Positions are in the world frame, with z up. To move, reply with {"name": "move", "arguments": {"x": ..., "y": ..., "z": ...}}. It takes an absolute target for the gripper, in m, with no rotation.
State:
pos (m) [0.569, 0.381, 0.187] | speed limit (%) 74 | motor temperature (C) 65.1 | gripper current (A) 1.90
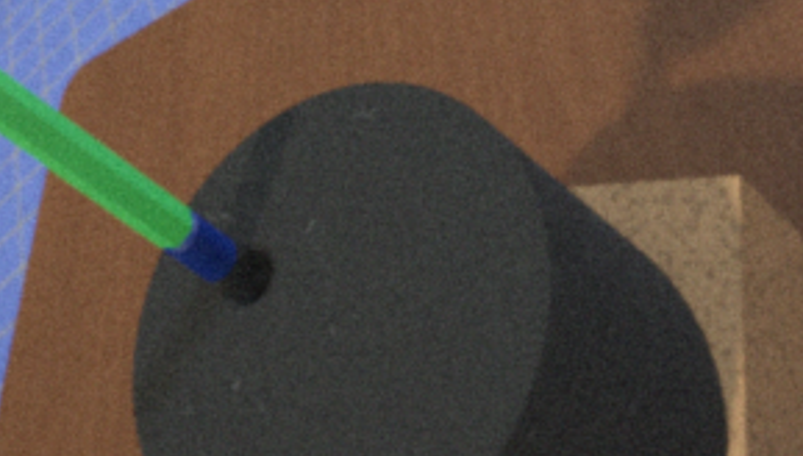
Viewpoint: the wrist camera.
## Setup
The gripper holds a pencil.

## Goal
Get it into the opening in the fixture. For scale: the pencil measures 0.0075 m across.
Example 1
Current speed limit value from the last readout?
74%
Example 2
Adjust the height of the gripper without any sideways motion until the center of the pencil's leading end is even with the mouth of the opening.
{"name": "move", "arguments": {"x": 0.569, "y": 0.381, "z": 0.186}}
